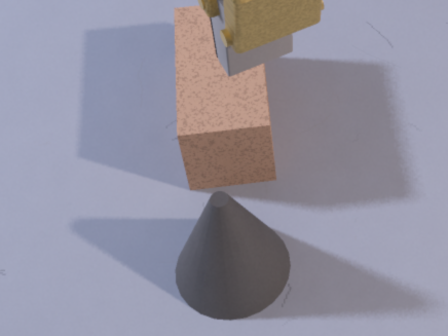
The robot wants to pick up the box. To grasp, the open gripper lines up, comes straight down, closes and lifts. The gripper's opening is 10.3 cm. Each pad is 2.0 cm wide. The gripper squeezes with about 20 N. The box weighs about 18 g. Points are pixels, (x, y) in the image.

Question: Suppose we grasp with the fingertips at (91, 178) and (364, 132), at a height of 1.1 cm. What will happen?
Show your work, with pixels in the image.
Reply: Way in: clear.
The fingers overlap it by 2.2 cm from their tips.
Width at the pads: 3.3 cm
Once gripped, the pads press on it head-on.
Weight: about 18 g
Center of mass: (224, 92), 2.7 cm horizontally from the middle of where it's gripped
The pads can hold that.
Answer: It's held firmly, and lifts cleanly.
